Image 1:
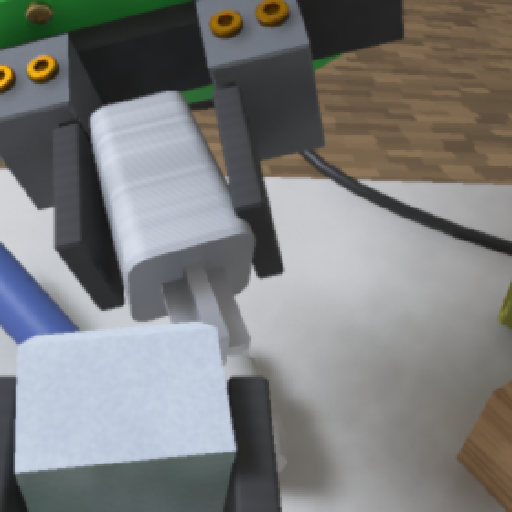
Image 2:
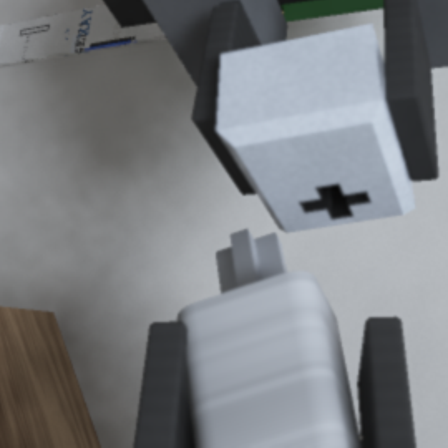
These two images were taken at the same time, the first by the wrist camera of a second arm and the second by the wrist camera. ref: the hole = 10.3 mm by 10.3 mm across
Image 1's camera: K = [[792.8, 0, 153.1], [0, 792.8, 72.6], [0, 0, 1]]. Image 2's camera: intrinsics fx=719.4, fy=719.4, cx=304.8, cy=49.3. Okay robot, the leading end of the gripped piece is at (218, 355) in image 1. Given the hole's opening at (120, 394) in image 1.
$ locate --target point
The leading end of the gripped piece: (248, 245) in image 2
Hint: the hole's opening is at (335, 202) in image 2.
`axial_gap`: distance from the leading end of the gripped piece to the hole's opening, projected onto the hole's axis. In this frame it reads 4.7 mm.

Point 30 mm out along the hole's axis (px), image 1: (109, 213)
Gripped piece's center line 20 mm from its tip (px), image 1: (176, 238)
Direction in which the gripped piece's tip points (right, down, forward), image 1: [0.28, 0.72, -0.64]
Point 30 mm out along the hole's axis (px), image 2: (349, 409)
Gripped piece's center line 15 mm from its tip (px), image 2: (264, 337)
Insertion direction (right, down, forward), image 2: [-0.03, -0.75, 0.66]
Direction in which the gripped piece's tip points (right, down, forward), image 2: [-0.21, -0.67, 0.71]
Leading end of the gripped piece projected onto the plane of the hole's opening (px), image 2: (248, 218)
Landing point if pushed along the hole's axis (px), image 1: (223, 386)
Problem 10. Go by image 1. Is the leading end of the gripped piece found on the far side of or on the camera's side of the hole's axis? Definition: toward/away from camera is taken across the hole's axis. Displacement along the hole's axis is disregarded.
Far side
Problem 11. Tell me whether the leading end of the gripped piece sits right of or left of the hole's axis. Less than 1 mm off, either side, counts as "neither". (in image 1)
Right
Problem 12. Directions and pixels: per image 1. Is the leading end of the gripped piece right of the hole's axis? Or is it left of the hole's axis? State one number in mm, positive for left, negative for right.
-14
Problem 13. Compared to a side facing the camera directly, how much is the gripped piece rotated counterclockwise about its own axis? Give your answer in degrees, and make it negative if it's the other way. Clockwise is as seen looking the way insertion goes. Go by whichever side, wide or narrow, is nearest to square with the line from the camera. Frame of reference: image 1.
10.1
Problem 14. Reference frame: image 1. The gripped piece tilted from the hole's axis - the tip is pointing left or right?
Right
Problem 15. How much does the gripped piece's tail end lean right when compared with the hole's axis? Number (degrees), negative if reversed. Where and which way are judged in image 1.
-10.9
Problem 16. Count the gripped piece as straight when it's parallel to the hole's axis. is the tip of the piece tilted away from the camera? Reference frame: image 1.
yes
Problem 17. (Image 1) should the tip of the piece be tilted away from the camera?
no
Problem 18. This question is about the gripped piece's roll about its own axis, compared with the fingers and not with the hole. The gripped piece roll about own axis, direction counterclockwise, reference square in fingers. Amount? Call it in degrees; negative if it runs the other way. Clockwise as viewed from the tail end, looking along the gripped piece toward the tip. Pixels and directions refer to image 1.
13.8
